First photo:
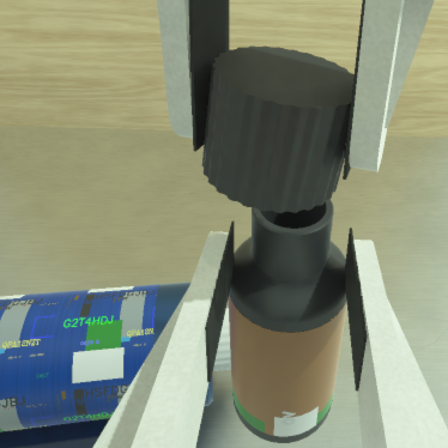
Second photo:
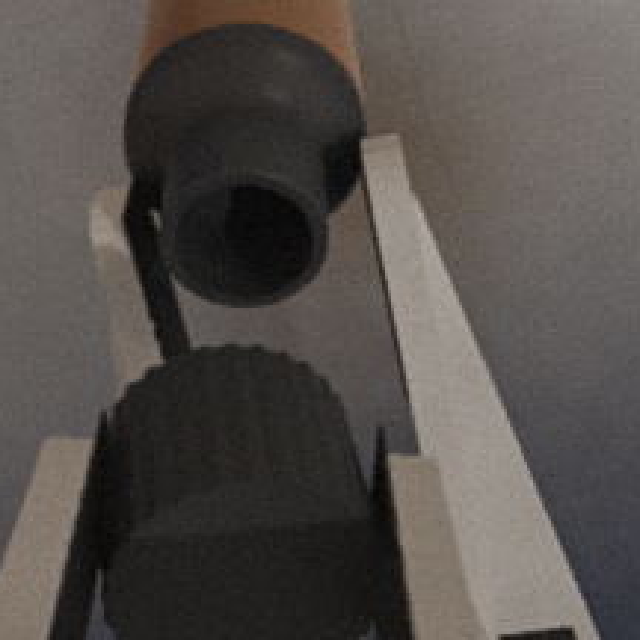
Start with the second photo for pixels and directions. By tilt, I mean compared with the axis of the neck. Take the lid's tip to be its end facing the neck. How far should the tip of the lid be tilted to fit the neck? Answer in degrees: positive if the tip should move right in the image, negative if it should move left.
+6.8°

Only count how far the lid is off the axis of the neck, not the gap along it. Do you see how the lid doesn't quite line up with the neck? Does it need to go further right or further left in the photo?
It needs to go further right.

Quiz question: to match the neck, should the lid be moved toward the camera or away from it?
Toward it

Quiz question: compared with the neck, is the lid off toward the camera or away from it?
Away from it

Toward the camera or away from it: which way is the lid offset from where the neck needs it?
Away

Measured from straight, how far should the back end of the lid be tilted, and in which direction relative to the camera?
4.6°, away from the camera
